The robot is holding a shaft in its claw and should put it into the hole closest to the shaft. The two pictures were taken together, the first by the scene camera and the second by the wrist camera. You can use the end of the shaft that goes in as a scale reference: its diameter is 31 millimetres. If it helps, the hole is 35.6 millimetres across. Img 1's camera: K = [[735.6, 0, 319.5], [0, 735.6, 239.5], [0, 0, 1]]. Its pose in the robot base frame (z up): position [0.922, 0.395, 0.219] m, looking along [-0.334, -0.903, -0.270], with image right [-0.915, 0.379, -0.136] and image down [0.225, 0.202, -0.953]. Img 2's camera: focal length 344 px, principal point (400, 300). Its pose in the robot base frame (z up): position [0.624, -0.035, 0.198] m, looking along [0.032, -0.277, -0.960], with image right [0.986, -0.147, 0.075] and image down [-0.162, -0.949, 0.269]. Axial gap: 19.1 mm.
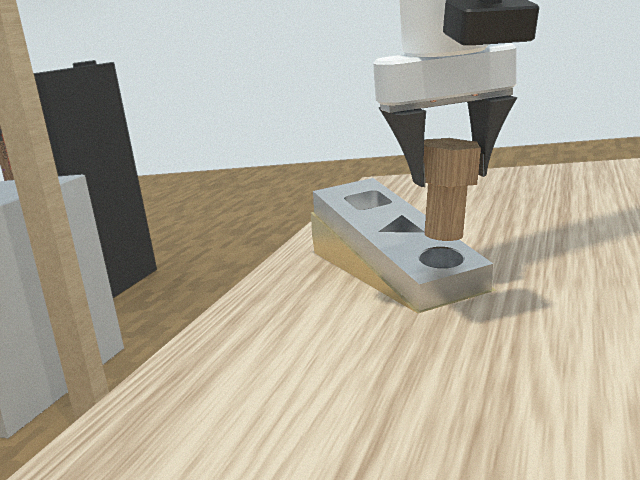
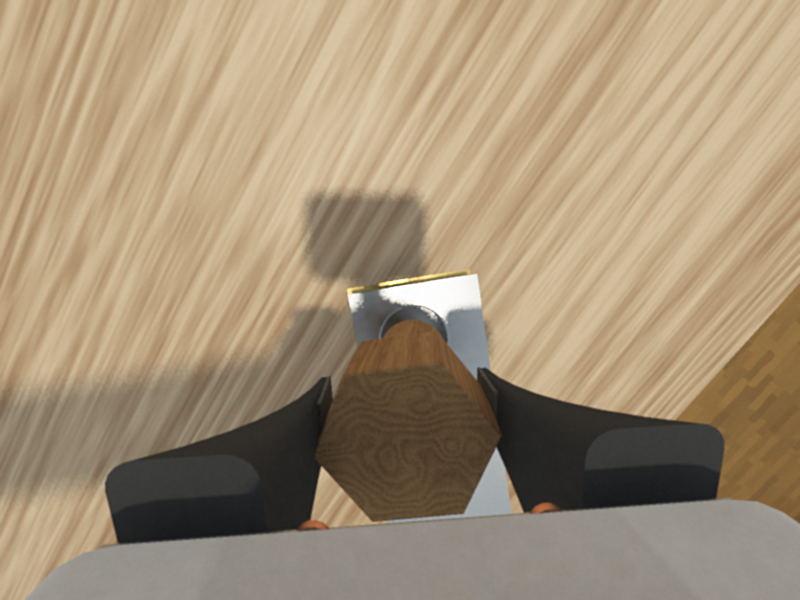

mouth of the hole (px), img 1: (441, 257)
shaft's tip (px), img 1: (443, 234)
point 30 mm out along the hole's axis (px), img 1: (442, 224)
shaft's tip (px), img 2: (412, 351)
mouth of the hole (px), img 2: (414, 340)
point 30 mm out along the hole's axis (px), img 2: (420, 352)
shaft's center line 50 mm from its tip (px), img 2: (408, 402)
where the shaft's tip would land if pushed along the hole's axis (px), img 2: (410, 344)
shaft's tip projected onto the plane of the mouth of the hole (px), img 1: (443, 255)
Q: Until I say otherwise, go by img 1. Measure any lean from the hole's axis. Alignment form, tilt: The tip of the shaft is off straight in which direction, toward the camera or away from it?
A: The tip is off straight by 9° toward the camera.
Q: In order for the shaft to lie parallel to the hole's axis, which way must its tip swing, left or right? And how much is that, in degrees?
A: right, 3°
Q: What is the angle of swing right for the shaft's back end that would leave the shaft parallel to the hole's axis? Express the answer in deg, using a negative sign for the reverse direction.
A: -3
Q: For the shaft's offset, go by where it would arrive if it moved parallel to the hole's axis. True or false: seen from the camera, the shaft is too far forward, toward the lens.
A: False
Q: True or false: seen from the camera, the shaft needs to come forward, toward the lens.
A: True
